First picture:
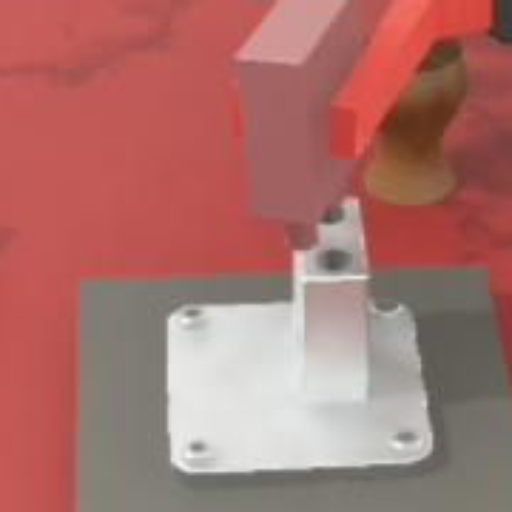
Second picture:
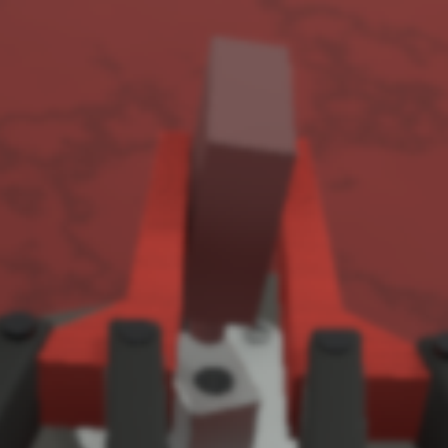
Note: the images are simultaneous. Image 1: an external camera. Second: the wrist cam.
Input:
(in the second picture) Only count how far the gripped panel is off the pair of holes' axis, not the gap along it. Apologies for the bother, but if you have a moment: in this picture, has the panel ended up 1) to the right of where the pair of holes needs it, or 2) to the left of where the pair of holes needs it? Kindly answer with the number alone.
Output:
1
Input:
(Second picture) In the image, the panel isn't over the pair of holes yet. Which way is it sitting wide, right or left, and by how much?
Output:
Right, 1.1 mm
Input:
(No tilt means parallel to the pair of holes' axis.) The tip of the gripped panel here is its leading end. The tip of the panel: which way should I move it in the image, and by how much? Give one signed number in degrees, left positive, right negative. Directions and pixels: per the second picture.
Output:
-5°
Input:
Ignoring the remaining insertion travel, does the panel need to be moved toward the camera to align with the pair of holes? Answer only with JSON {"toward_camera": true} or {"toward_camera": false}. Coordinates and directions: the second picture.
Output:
{"toward_camera": true}
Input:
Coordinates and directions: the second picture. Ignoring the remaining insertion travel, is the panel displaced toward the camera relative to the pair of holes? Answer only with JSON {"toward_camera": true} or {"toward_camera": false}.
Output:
{"toward_camera": false}
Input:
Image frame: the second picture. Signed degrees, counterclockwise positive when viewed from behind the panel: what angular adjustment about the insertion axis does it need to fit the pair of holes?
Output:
+22
